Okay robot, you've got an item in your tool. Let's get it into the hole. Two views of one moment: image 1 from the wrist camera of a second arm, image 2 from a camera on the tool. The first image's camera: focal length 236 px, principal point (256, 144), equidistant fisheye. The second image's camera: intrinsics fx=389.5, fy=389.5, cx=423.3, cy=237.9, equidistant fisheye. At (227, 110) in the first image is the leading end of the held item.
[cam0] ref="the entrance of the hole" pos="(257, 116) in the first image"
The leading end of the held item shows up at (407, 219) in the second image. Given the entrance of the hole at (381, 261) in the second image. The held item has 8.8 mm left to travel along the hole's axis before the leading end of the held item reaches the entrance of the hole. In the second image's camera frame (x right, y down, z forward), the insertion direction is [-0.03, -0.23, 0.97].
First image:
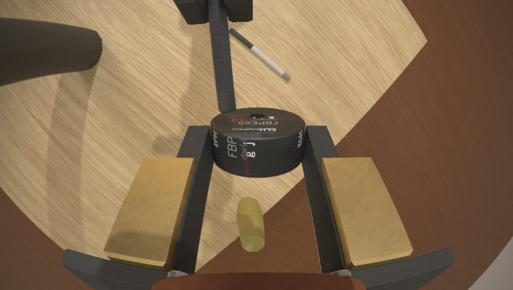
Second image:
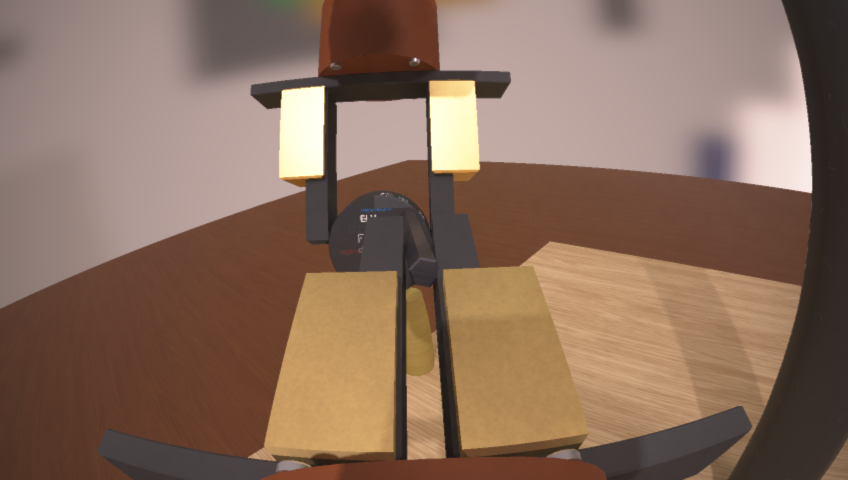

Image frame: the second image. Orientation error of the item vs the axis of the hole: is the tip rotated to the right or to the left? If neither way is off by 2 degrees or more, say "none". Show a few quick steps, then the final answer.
Tip at (407, 219)
50 mm back along its center line: (418, 252)
If it were straight, that would be at (405, 252)
The difference has a component of 13.1 px to the right
At about 3.64 px/mm, that's 13.1 / 3.64 = 3.6 mm
Its rear end leans asin(3.6 / 50) = 4° that way, so its tip points to the left
Answer: left
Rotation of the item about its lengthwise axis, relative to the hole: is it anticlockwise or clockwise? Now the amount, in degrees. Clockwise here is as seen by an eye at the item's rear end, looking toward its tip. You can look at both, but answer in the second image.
14 degrees clockwise
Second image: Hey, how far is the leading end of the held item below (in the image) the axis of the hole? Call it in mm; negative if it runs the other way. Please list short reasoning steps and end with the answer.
Tip at (407, 219), hole at (381, 261)
Gap along the axis ≈ 8.8 mm
Pushed straight in, it lands at (407, 215)
Its miss has a component of 45.6 px toward the top of the picture
Scale that way ≈ 2.27 px/mm
Offset = 45.6 / 2.27 = 20.1 mm
Answer: -20.1
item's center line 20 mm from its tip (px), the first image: (222, 62)
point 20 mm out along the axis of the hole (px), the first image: (257, 76)
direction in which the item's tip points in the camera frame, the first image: [0.07, 0.91, 0.41]
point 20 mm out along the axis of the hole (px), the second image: (377, 276)
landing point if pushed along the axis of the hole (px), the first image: (228, 130)
